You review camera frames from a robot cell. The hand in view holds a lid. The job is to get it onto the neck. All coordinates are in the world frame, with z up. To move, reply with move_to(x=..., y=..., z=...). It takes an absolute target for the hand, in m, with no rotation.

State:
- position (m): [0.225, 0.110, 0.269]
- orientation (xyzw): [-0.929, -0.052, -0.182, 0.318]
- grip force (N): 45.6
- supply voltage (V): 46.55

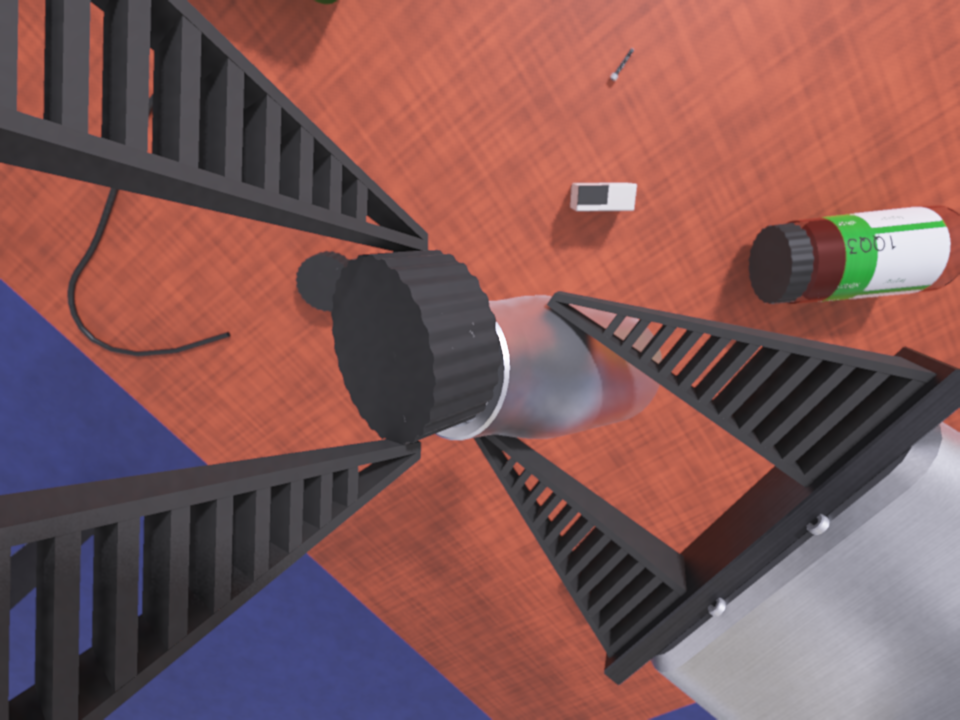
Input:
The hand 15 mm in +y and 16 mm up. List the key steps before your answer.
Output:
Now at [0.225, 0.110, 0.269]
Move by [0.000, 0.015, 0.016]
x: 0.225 + 0.000 = 0.225
y: 0.110 + 0.015 = 0.125
z: 0.269 + 0.016 = 0.285
Answer: move_to(x=0.225, y=0.125, z=0.285)
